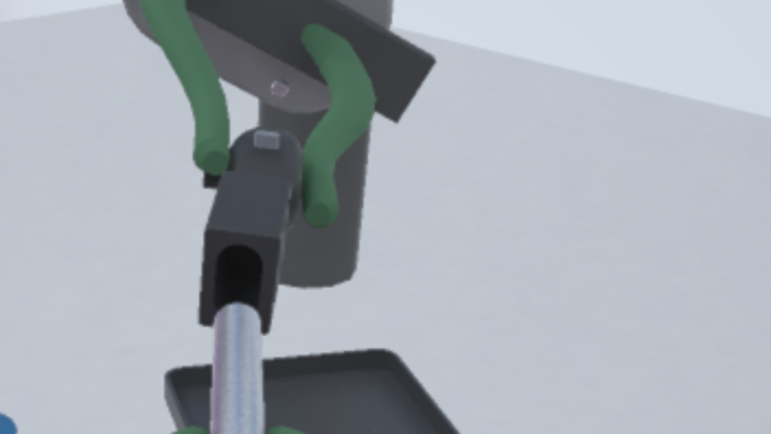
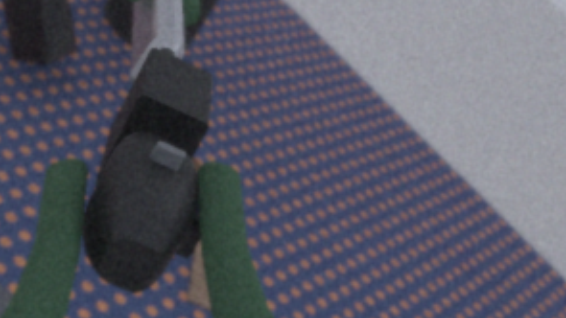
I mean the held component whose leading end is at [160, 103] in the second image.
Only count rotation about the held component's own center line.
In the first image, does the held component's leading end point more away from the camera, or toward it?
toward
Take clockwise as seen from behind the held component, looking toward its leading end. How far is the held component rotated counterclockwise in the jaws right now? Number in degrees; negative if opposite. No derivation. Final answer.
-23.3
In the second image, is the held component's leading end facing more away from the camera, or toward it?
away
